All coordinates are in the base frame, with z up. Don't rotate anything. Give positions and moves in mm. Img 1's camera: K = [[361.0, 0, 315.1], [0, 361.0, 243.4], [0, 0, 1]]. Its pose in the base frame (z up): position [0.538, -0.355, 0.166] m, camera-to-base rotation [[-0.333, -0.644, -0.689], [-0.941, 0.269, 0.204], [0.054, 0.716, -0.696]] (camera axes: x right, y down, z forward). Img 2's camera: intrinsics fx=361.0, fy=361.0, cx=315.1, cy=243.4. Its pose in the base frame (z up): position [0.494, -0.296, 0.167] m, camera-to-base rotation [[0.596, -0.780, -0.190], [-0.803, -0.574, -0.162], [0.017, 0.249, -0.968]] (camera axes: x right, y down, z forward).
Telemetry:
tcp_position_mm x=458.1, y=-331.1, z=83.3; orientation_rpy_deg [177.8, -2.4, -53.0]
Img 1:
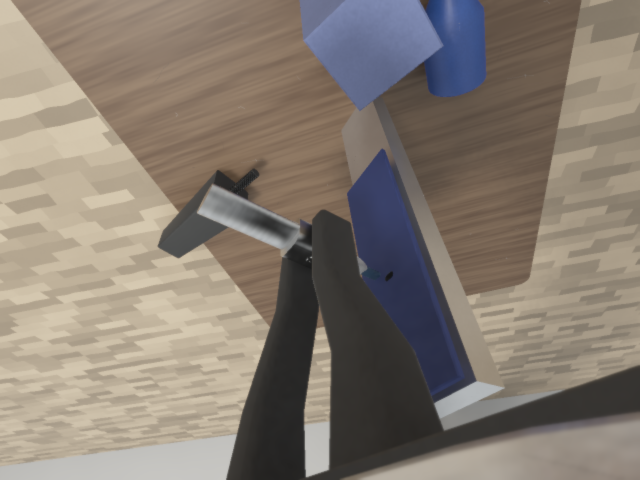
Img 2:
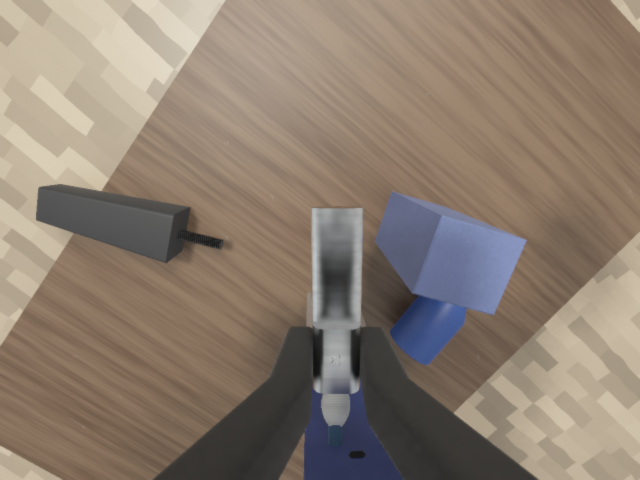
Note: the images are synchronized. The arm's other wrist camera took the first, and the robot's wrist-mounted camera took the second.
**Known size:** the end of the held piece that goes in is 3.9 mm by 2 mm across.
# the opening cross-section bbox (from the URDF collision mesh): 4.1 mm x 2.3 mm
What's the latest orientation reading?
[177.8, -2.4, -53.0]

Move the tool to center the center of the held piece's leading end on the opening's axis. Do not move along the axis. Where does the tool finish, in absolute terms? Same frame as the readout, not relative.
x=461.5, y=-335.1, z=87.0
